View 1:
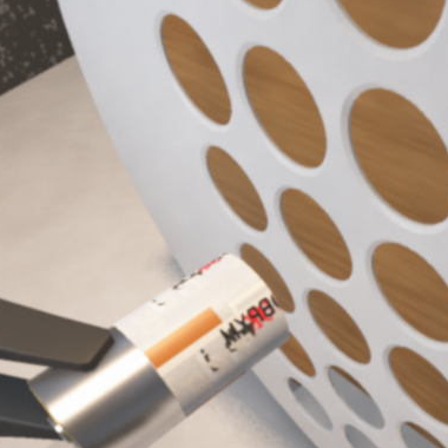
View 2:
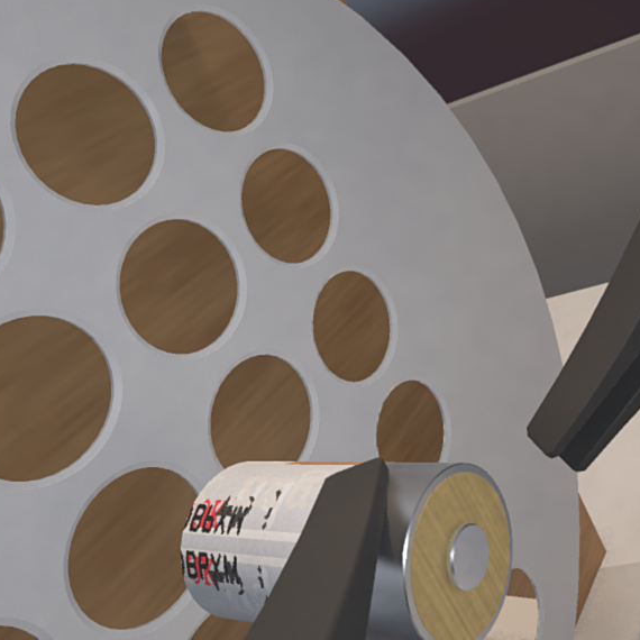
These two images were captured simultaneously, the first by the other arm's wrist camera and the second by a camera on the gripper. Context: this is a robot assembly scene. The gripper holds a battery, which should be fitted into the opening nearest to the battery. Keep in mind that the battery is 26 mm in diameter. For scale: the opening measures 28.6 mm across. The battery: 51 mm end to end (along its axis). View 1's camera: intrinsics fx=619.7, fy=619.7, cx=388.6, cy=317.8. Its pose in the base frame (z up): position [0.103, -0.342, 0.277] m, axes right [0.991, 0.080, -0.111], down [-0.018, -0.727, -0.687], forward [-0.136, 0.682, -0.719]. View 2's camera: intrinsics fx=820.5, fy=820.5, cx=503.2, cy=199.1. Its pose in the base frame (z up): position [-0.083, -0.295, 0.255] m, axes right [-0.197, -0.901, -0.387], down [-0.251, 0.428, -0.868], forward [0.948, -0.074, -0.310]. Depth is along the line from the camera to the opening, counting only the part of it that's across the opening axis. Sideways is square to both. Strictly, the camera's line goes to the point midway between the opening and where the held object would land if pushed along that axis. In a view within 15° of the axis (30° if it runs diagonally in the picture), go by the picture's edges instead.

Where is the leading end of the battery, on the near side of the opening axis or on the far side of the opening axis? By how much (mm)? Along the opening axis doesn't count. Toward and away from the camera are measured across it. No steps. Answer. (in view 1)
3 mm to the near side
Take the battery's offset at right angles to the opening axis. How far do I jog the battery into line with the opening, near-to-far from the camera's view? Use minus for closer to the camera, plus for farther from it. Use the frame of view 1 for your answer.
+3 mm
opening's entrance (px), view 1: [312, 238]
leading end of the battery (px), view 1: [255, 298]
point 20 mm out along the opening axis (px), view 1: [252, 279]
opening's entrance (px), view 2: [145, 546]
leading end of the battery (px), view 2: [243, 537]
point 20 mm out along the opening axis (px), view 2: [211, 553]
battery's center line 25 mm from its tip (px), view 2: [342, 545]
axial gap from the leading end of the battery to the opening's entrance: 23 mm
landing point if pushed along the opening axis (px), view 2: [166, 530]
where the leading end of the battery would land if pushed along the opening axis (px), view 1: [325, 248]
